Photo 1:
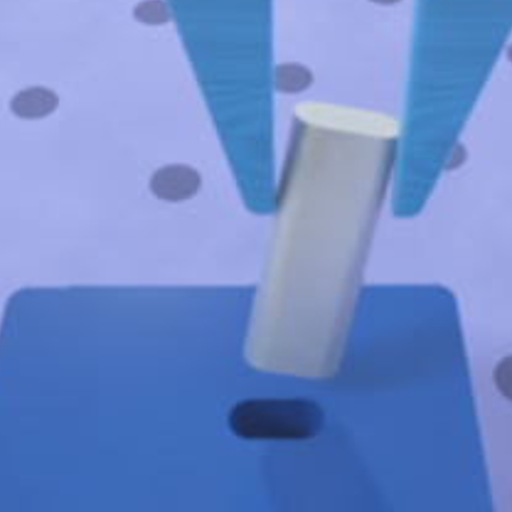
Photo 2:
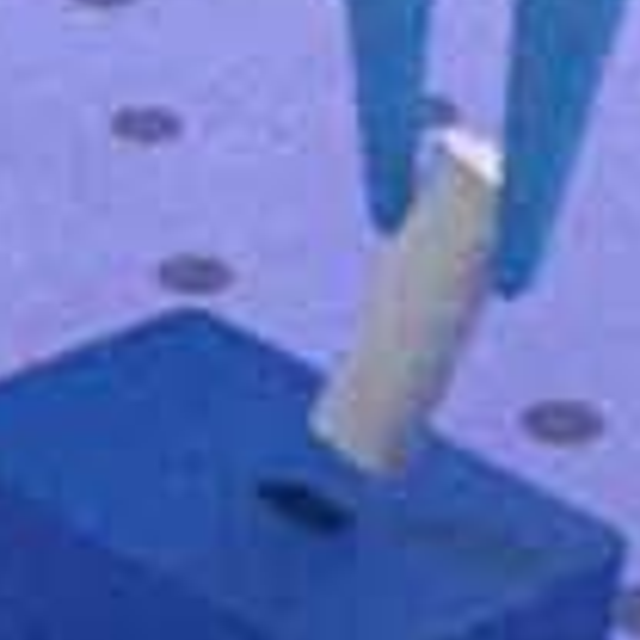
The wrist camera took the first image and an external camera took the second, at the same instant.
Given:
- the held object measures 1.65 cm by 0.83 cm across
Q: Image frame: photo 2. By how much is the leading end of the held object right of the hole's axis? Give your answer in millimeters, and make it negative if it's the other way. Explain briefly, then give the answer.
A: Tip at (357, 447), hole at (305, 506)
Gap along the axis ≈ 8.4 mm
Pushed straight in, it lands at (349, 500)
Its miss has a component of 42.4 px right
Scale that way ≈ 7.24 px/mm
Offset = 42.4 / 7.24 = 5.9 mm
So: +5.9

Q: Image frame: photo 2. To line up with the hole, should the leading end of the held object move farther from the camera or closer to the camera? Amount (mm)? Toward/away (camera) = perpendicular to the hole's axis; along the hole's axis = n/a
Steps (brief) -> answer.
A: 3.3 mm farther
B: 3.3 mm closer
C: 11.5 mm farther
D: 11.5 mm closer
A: Photo 2: tip at (357, 447), hole at (305, 506)
Photo 1: tip at (291, 359), hole at (276, 418)
Let g be the gap along the axis, d the offset away from photo 2's camera, and s the offset to the right in photo 2
s ≈ 5.8 mm
In photo 2 it looks 9.0 mm out along the axis: 0.87 g + 0.5 d = 9.0
In photo 1 it looks 2.6 mm across the axis (right is positive): -0.61 d + 0.8 s = 2.6
Solving: g = 8.4 mm, d = 3.3 mm
So: B

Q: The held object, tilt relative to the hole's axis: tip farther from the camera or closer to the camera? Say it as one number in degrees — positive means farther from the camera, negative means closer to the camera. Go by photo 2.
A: -3

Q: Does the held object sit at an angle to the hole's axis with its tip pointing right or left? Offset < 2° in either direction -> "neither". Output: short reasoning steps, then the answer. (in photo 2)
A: Tip at (357, 447)
30 mm back along its center line: (444, 264)
If it were straight, that would be at (386, 253)
The difference has a component of 59.3 px right
At about 7.37 px/mm, that's 59.3 / 7.37 = 8.0 mm
Its back end leans asin(8.0 / 30) = 15° that way, so its tip points left
So: Left
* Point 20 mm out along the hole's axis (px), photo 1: (276, 344)
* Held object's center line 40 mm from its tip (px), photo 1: (340, 154)
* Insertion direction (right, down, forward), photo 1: [-0.03, 0.72, 0.69]
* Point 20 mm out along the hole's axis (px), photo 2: (324, 378)
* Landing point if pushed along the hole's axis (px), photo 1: (291, 388)
